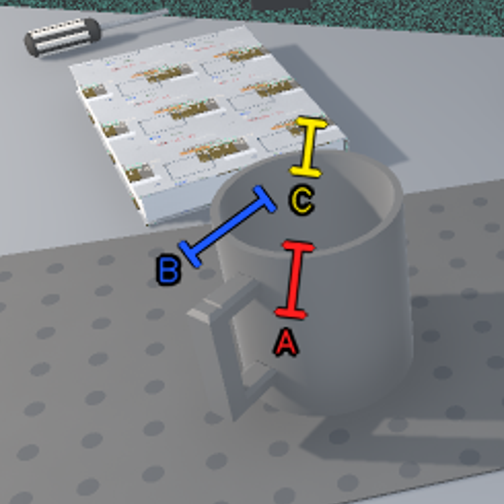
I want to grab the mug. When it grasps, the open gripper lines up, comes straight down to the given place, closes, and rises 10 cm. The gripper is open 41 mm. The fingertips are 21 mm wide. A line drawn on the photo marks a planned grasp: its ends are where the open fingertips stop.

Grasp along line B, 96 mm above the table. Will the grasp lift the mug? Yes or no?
No
